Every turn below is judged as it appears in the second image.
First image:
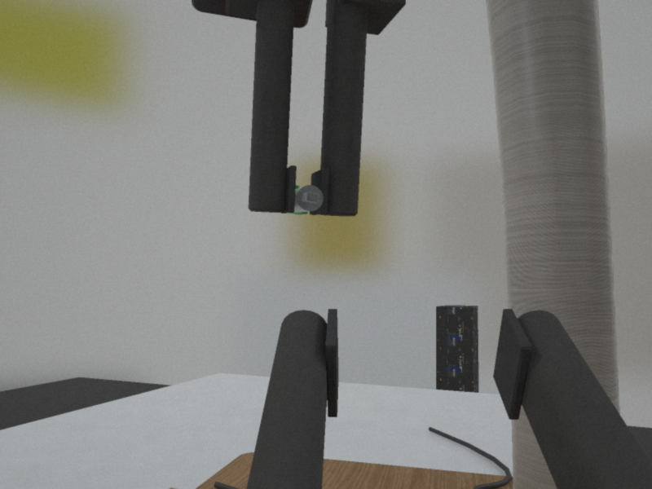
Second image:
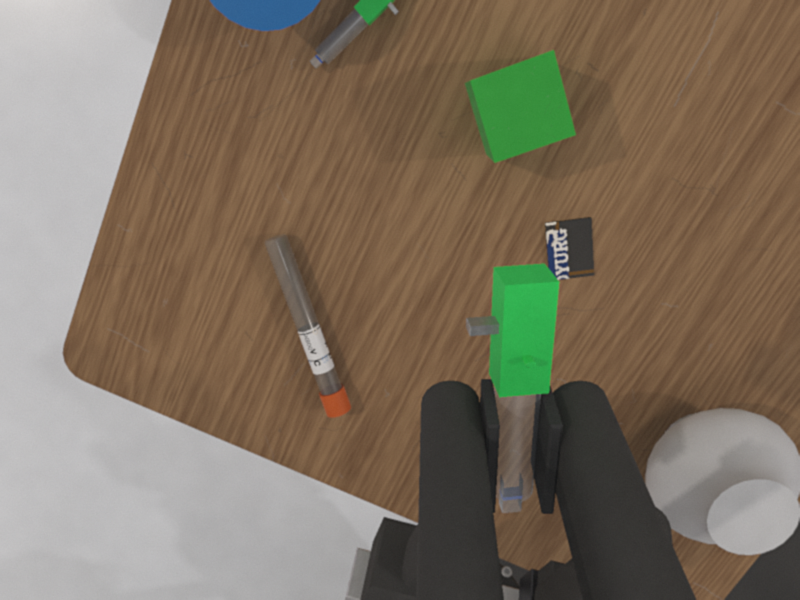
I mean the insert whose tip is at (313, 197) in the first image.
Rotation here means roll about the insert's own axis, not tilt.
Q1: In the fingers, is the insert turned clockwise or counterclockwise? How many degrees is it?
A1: Counterclockwise, 9°
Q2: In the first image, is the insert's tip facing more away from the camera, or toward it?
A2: Toward
